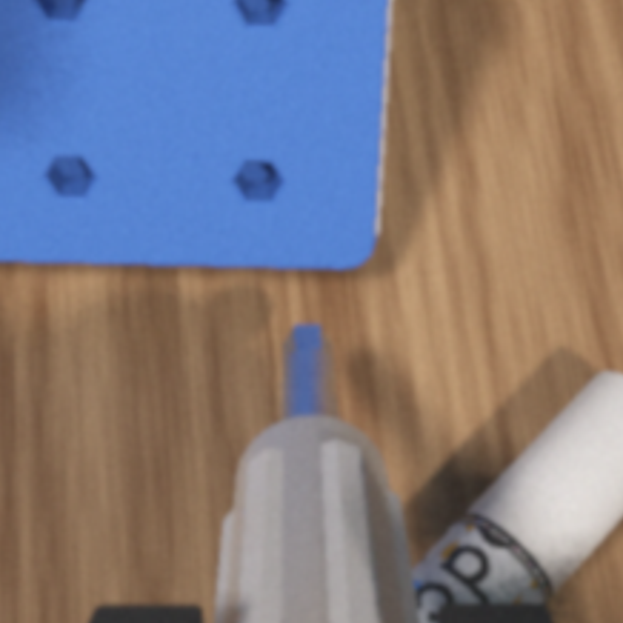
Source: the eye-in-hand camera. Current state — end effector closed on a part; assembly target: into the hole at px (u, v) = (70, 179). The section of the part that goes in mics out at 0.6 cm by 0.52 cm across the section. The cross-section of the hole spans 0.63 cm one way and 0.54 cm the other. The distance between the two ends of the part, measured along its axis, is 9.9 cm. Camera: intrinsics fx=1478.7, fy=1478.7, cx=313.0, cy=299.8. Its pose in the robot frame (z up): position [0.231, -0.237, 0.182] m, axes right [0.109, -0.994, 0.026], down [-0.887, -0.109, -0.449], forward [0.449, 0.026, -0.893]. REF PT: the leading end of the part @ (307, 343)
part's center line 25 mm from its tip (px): (310, 421)
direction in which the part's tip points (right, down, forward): [-0.01, -0.30, 0.95]
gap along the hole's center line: 18.8 mm
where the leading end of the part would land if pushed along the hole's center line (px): (307, 271)

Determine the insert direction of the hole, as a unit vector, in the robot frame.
[0.82, 0.08, -0.56]

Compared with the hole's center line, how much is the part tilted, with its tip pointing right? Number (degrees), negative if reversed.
1.4

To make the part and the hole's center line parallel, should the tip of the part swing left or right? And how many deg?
1.4° left

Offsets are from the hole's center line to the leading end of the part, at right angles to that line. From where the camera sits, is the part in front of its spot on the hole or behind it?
behind

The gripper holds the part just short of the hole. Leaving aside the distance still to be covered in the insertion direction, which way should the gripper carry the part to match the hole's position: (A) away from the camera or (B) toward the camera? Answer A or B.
B

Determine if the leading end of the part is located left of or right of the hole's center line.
right

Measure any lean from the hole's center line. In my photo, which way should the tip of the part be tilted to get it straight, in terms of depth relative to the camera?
Toward the camera

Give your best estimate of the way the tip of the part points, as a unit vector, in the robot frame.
[0.69, 0.07, -0.72]

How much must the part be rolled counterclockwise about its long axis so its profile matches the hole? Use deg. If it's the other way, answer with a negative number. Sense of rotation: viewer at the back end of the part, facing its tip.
-2.1

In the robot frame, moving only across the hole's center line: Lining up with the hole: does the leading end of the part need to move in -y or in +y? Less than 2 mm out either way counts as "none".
+y

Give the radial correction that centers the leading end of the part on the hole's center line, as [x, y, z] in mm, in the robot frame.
[4.1, 31.3, 10.4]
